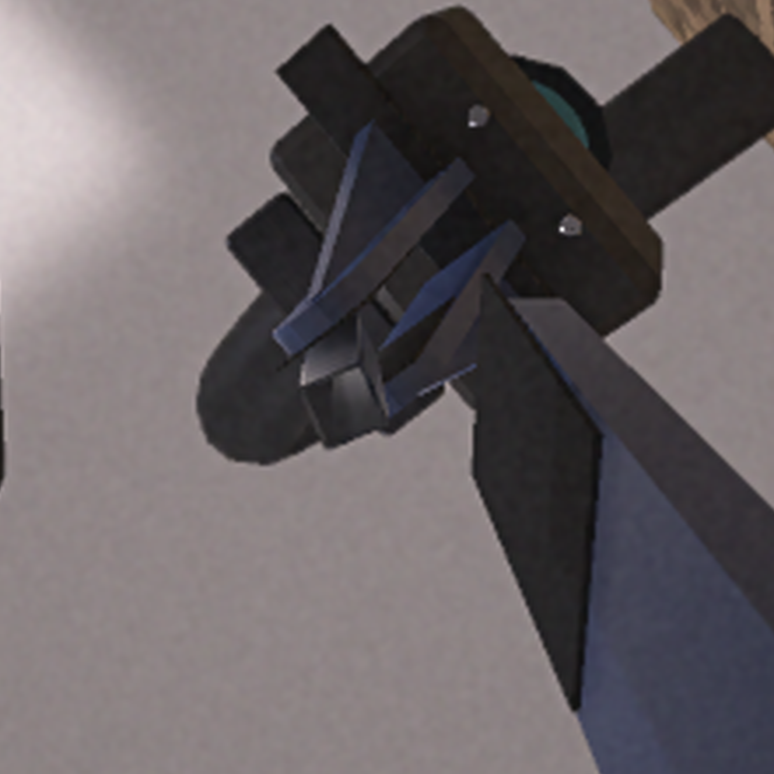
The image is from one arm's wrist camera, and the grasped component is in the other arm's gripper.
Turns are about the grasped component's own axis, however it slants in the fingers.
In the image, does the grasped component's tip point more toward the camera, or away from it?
toward

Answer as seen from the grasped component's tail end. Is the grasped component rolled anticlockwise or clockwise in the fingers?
anticlockwise

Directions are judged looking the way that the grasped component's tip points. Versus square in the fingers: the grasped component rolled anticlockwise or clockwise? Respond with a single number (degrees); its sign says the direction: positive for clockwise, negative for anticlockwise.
-15

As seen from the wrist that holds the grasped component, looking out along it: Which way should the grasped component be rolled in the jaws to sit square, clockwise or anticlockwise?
clockwise
